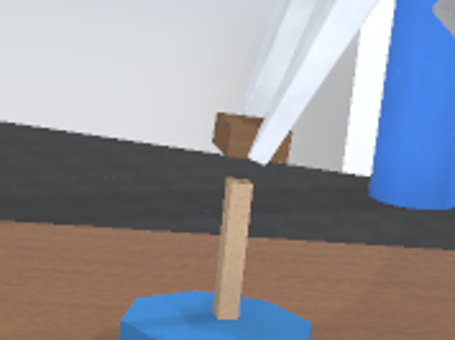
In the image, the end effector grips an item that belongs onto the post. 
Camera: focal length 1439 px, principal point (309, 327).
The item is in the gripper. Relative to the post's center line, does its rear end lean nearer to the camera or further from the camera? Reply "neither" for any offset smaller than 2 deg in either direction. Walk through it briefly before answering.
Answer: If it were straight, the item would be seen about 79° from end-on
It's seen about 79° from end-on
Its rear end leans 79 - 79 = 0°
=> neither
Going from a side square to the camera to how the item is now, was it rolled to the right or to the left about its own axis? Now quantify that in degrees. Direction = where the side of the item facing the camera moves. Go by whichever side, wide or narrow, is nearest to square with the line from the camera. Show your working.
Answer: Across its bottom, its midline runs from (218, 149) to (279, 156)
Square to the camera, that would run from (217, 147) to (280, 158)
So it's rolled about 17° to the right
=> right, 17 deg
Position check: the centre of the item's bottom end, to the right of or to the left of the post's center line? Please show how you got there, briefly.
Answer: Bottom at (249, 153), post at (239, 181)
Gap along the axis ≈ 13.2 mm
Pushed straight on, it lands at (246, 181)
Its miss has a component of 6.4 px to the right
Scale that way ≈ 2.18 px/mm
Offset = 6.4 / 2.18 = 2.9 mm
=> right
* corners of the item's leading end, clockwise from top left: (211, 142), (270, 149), (288, 163), (226, 156)
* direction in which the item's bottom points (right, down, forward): [-0.18, 0.94, 0.29]
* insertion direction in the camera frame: [-0.12, 0.94, 0.31]
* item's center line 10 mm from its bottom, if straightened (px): (251, 131)
